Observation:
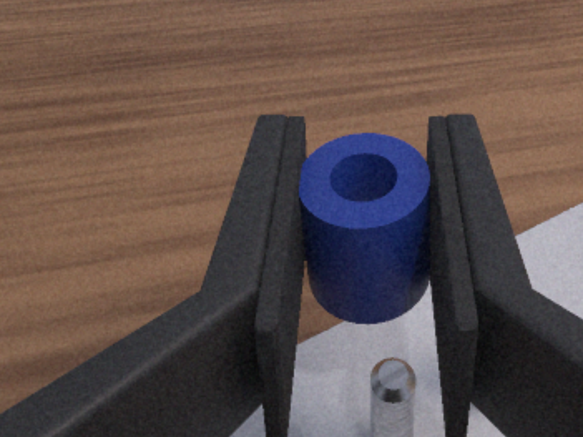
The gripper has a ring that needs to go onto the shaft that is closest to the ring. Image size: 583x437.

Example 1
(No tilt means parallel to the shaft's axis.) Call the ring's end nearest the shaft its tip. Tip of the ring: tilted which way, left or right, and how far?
3° to the right
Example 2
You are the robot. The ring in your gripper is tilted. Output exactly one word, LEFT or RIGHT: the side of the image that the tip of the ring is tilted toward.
RIGHT
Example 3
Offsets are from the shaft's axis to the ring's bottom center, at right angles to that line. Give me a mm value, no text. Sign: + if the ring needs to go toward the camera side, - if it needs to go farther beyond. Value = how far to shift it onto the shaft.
2.0
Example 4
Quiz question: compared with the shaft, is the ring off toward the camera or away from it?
Away from it
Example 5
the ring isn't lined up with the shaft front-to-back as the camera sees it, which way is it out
back, away from the camera
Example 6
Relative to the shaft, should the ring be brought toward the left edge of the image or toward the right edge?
It should be brought toward the right edge.
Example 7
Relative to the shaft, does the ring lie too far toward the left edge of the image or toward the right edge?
It lies too far toward the left edge.
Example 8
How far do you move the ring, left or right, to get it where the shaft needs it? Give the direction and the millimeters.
3.6 mm right
